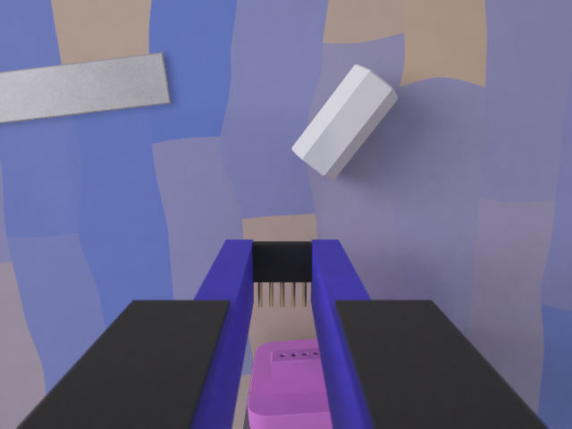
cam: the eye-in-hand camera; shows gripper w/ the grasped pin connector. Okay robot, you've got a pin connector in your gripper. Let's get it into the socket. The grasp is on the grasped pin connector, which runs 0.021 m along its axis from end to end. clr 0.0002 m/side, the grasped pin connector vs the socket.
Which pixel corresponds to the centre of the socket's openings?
(305, 353)

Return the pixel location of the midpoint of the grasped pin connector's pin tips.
(282, 306)

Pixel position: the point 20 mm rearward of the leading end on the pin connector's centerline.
(282, 245)

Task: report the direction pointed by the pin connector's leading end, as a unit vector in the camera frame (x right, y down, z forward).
[0.00, 0.99, 0.17]

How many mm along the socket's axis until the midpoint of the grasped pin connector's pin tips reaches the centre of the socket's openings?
13.9 mm

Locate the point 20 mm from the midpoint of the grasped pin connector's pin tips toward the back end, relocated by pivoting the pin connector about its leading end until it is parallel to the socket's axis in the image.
(276, 246)

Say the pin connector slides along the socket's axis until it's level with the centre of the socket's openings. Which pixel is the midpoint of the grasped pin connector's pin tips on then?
(285, 346)

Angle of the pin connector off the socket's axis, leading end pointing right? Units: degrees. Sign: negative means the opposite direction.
-5

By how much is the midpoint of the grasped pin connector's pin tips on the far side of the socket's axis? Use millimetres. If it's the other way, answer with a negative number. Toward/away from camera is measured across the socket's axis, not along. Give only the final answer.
+6.0

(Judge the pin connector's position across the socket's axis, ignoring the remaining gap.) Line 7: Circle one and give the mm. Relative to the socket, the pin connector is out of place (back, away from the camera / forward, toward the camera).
Back, away from the camera, 6.0 mm

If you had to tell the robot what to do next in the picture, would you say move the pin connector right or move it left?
I'd say move it right.

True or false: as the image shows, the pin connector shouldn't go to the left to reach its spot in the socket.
True

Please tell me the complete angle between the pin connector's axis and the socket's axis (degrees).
5°
